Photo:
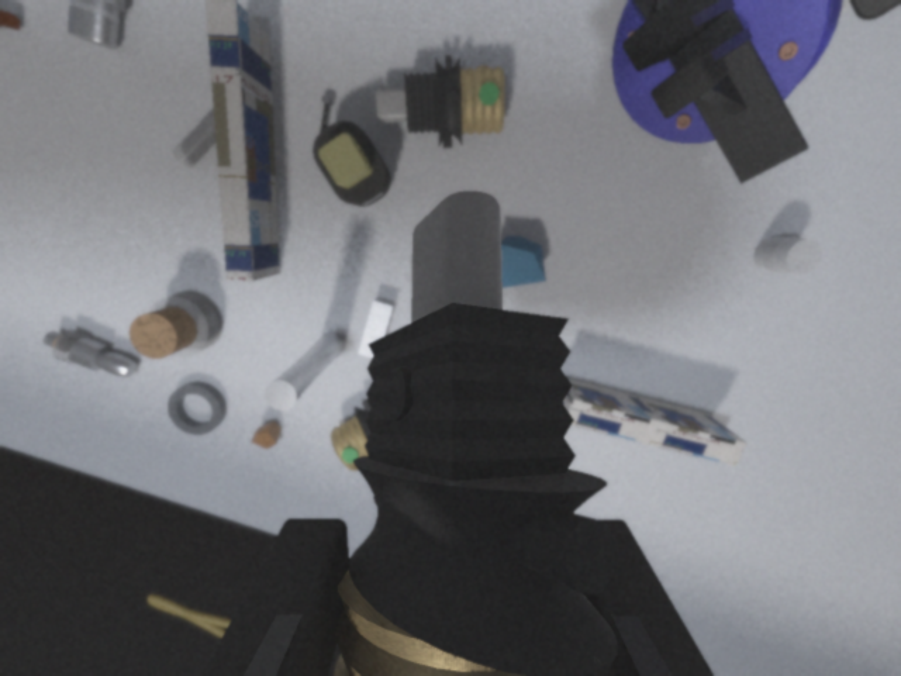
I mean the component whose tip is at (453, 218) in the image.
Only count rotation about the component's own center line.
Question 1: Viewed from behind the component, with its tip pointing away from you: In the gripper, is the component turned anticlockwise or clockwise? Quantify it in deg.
clockwise, 28°

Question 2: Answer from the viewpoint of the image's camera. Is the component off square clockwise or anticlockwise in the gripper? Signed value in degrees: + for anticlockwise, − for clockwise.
-28

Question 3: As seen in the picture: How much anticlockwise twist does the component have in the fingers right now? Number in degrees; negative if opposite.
-28
